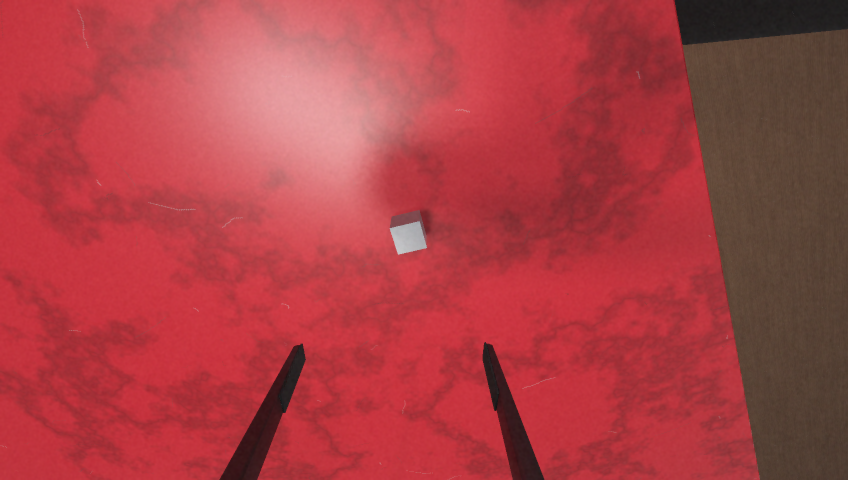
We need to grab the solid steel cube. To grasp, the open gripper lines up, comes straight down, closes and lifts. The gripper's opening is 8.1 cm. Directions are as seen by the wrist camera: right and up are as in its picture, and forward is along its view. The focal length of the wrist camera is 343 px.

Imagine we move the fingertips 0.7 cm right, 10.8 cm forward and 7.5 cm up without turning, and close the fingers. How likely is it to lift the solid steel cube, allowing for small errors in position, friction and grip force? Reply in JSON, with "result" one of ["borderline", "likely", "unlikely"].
{"result": "unlikely"}

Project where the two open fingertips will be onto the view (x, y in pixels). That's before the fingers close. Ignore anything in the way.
(362, 208) and (467, 208)

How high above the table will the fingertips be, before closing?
0.7 cm

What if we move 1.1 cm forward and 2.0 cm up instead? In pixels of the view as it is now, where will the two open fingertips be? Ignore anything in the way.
(312, 303) and (479, 302)

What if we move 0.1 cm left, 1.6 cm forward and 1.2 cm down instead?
(312, 364) and (474, 363)

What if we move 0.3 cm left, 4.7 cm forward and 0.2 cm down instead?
(327, 329) and (465, 328)

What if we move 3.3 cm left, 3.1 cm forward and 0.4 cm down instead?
(263, 340) and (412, 339)

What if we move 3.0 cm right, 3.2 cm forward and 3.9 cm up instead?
(379, 261) and (527, 261)

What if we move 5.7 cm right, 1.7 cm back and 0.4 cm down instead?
(432, 374) and (630, 372)

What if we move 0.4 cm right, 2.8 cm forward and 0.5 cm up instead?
(331, 324) and (482, 323)

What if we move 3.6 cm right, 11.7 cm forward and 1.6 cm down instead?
(400, 323) and (502, 323)
